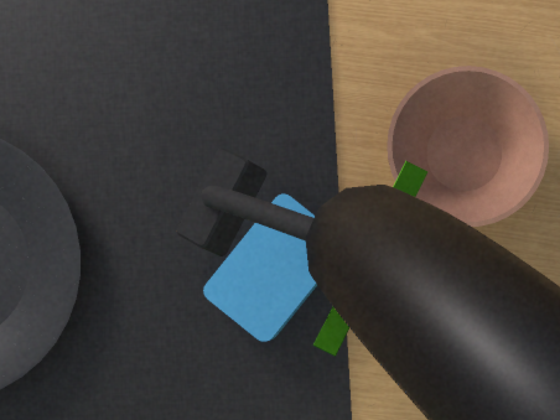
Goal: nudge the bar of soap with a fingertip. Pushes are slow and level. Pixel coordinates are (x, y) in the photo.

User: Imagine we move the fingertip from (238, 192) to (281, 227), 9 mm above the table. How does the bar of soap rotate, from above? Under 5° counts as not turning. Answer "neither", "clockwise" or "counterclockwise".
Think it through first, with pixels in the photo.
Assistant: In the photo, it goes mostly right.
The center of mass is at (275, 268).
The push's line passes above the center of mass.
Pushing right, above the center of mass, turns it clockwise.
Answer: clockwise
